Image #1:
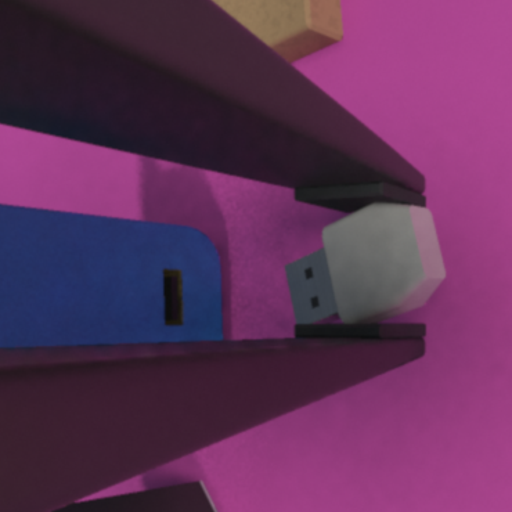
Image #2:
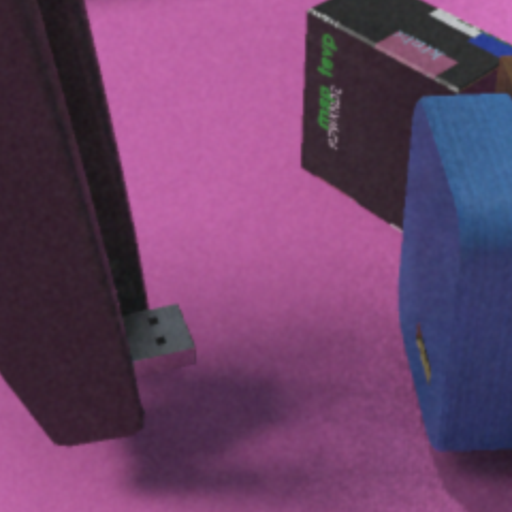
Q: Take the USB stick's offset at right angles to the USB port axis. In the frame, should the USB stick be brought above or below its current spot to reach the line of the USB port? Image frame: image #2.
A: Below
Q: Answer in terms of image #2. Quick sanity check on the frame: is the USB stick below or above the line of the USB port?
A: Above
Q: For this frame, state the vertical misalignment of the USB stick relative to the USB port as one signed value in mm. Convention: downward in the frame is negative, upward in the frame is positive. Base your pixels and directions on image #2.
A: +5.5 mm
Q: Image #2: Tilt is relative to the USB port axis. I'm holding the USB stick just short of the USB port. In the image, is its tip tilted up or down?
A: Up
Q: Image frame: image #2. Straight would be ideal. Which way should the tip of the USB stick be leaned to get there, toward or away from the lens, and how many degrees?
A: Toward the lens, 7.6°
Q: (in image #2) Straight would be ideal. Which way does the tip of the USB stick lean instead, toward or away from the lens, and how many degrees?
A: Away from the lens, 7.6°
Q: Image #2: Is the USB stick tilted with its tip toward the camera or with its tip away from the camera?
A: It's tilted 7.6° with its tip away from the camera.
